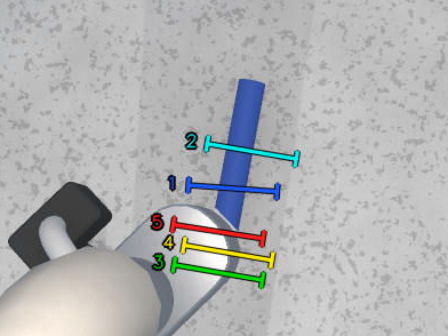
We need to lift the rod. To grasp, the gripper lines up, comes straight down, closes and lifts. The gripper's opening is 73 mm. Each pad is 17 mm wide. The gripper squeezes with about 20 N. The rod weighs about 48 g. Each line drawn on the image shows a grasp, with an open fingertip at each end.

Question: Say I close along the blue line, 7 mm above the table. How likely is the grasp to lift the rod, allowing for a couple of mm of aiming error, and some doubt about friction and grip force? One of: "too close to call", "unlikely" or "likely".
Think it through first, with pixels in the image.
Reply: Open fingertips: (188, 185) and (277, 191)
Way in: clear.
The fingers overlap it by 15 mm from their tips.
Width at the pads: 23 mm
Once gripped, the pads press on it head-on.
Weight: about 48 g
Center of mass: (236, 165), 19 mm horizontally from the middle of where it's gripped
The pads can hold that.
Answer: likely
